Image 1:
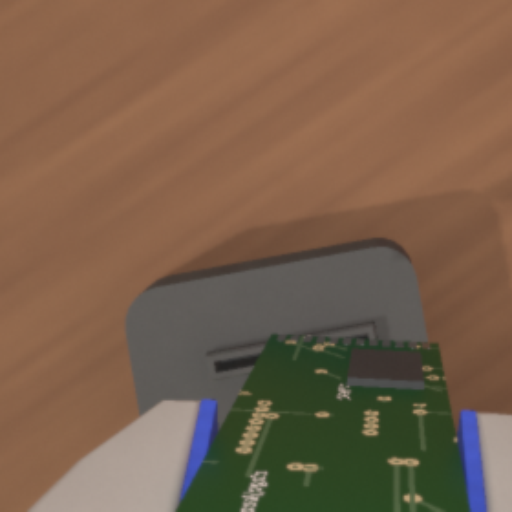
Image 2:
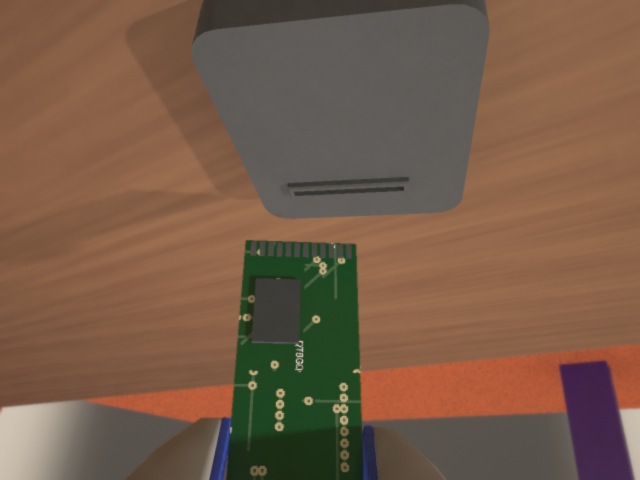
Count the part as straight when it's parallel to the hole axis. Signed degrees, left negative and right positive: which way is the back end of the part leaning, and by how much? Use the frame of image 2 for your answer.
+2.5°
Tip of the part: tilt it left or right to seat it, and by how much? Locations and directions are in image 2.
Right by 2.5°
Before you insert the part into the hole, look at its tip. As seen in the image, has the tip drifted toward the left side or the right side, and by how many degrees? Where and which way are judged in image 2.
The left side, 2.5 degrees
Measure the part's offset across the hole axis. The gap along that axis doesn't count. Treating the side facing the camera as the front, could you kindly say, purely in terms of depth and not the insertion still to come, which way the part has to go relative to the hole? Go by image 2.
Toward the front
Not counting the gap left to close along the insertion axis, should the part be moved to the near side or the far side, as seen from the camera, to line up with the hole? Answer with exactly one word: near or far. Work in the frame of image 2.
near
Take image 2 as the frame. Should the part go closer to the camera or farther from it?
Closer
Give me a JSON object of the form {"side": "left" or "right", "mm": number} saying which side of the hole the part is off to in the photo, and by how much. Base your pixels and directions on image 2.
{"side": "left", "mm": 10}
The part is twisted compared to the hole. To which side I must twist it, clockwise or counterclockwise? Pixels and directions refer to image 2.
Counterclockwise
